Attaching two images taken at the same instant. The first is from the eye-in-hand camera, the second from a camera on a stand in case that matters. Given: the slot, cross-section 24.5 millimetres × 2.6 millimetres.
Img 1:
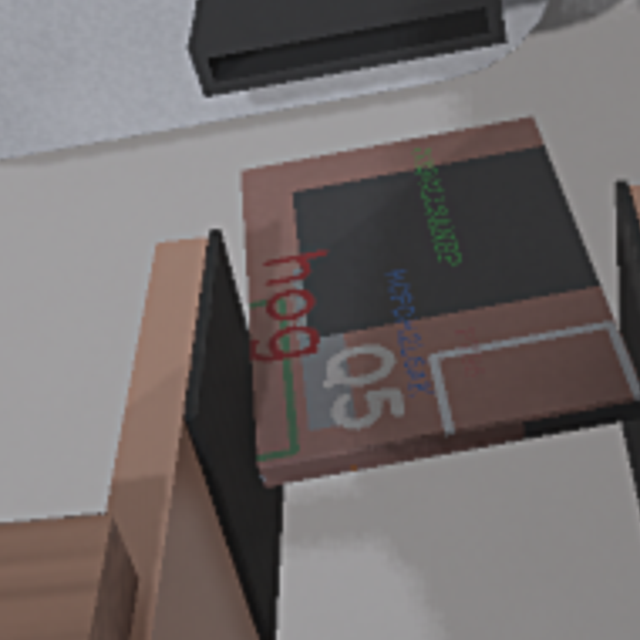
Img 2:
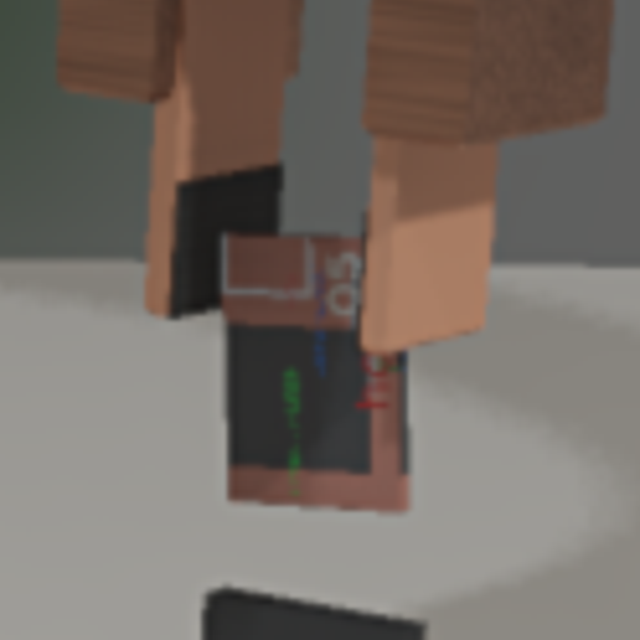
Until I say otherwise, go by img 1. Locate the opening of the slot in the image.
[347, 45]
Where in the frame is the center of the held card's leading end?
[388, 152]
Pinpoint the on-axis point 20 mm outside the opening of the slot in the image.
[346, 185]
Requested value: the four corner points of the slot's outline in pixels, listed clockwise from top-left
[206, 58], [485, 6], [490, 32], [214, 82]
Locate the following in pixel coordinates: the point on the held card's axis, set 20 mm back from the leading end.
[424, 315]
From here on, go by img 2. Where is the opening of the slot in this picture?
[314, 607]
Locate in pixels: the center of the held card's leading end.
[318, 507]
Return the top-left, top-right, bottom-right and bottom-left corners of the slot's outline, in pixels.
[219, 592], [229, 589], [411, 622], [401, 626]
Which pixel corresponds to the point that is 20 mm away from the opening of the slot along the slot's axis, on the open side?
[326, 440]
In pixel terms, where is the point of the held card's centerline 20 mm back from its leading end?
[314, 338]
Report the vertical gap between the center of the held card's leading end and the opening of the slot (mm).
11.1
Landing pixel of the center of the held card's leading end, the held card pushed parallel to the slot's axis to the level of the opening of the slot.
[311, 598]
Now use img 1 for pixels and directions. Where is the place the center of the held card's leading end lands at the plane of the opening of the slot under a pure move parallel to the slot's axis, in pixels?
[385, 78]
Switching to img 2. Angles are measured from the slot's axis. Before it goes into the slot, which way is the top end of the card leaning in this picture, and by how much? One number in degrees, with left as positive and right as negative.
5°
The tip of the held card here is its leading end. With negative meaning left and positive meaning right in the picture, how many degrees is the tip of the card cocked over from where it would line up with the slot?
5°
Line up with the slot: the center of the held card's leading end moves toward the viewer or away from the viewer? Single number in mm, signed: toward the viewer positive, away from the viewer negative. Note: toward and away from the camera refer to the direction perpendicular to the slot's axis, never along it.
4.7
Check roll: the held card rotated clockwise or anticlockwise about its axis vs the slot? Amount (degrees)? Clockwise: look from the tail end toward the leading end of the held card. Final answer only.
3° clockwise
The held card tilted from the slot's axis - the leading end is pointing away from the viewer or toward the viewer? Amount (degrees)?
3° toward
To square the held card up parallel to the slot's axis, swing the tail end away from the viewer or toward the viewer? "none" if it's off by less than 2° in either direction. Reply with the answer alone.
toward
